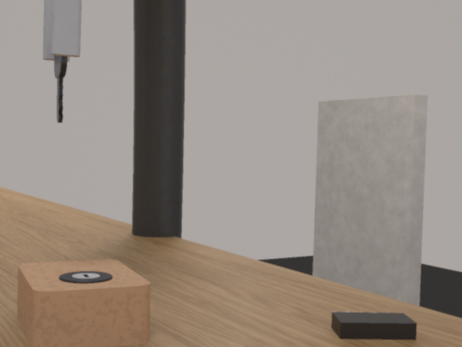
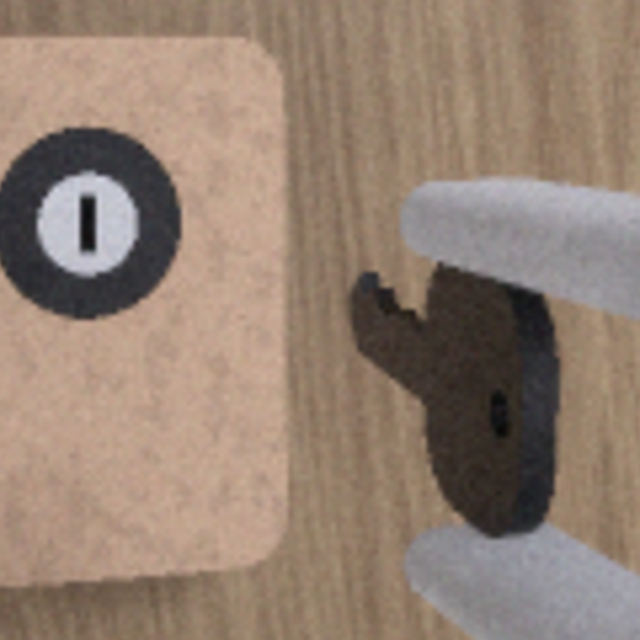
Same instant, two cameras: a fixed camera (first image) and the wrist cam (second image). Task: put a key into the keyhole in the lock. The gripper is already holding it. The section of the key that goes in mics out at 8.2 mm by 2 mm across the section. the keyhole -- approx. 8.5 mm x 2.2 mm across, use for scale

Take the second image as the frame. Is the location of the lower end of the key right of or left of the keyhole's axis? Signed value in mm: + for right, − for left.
+15.0
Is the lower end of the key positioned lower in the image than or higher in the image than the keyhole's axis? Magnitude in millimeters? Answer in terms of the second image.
0.8 mm higher
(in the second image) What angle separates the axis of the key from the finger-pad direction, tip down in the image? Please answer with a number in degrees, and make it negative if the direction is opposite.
-5
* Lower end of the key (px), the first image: (59, 122)
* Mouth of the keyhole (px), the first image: (86, 275)
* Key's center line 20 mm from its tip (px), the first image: (60, 83)
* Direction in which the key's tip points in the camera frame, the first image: [-0.01, 1.00, -0.01]
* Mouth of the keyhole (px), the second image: (87, 224)
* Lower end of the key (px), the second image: (359, 304)
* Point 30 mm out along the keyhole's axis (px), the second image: (124, 253)
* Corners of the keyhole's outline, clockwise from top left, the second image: (79, 194), (95, 194), (96, 253), (80, 254)
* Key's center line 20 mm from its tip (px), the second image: (428, 352)
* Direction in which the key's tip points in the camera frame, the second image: [-0.37, -0.10, 0.92]
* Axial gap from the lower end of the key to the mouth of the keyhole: 78.7 mm
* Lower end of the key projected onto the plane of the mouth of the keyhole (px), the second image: (191, 214)
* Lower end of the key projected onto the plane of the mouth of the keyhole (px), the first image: (56, 277)
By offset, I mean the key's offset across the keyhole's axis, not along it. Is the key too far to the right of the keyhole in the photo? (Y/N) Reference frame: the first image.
N
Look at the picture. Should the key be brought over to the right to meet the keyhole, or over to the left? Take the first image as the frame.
right
